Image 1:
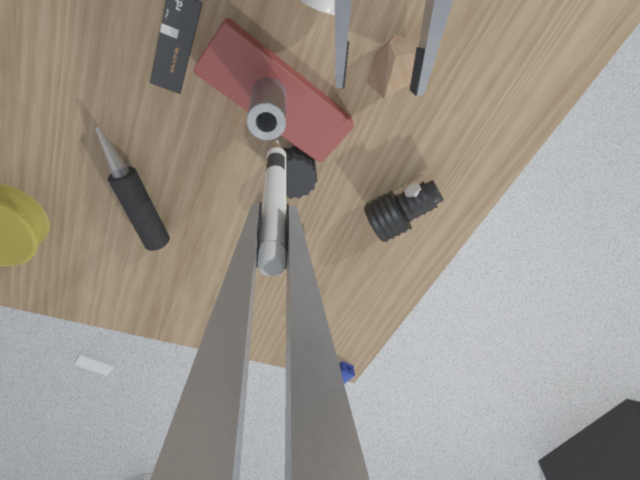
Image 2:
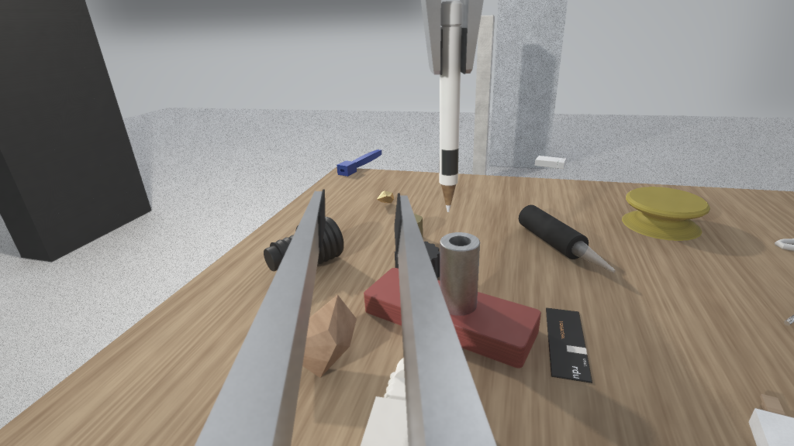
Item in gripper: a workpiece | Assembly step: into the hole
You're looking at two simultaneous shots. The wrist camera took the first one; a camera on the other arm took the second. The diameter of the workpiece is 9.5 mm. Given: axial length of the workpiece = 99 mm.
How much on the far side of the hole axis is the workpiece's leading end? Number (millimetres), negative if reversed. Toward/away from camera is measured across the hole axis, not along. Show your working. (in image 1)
Image 1: leading end at (277, 141), hole at (266, 122)
Image 2: leading end at (448, 211), hole at (460, 240)
Let g be the gap along the axis, d the offset away from image 1's camera, and s the offset to the right in image 1
s ≈ 6.3 mm
In image 1 it looks 8.7 mm out along the axis: 0.4 g + 0.92 d - 0.03 s = 8.7
In image 2 it looks 15.2 mm out along the axis: 0.88 g + 0.46 d - 0.07 s = 15.2
Solving: g = 16.5 mm, d = 2.5 mm
=> 2.5
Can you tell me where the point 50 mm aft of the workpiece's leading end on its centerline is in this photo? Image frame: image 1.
(274, 192)
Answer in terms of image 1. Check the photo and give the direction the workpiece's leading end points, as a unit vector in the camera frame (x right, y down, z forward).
[-0.05, -0.61, 0.79]
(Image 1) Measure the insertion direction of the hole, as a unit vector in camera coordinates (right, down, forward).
[-0.05, -0.61, 0.79]
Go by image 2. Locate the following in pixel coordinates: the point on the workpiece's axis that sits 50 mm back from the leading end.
(449, 116)
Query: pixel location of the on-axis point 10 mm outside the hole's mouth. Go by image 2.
(460, 224)
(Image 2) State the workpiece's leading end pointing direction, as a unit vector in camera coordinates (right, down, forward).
[0.04, 0.90, 0.43]
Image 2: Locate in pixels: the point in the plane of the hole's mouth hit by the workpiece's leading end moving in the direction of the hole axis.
(447, 239)
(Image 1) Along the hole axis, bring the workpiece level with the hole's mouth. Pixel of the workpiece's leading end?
(277, 127)
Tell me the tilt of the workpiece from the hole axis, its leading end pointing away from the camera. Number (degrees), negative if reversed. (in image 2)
0
